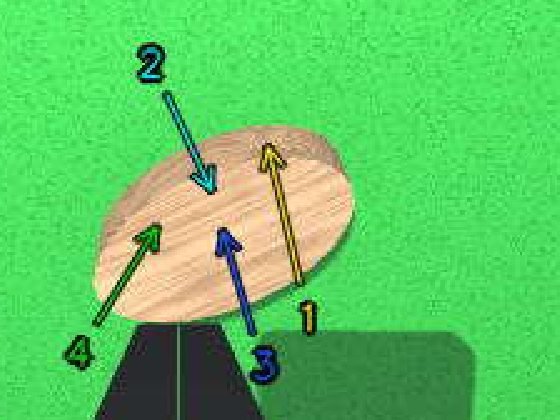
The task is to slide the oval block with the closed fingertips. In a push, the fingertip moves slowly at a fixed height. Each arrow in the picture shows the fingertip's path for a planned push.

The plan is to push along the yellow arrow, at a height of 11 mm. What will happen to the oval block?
It slides, and turns counterclockwise by about 50° (seen from above).
